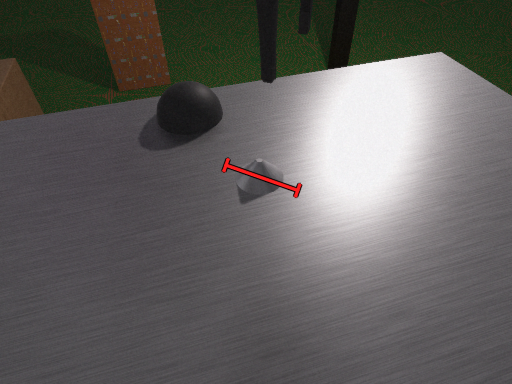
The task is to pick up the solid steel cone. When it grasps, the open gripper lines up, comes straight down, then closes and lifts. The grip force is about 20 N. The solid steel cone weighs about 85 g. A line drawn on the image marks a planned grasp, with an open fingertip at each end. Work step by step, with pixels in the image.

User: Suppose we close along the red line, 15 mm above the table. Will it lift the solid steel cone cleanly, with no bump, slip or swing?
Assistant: Open fingertips: [225, 165] and [297, 190]
Way in: clear.
Between the pads: nothing. They close 4 mm to the side of it.
Answer: No
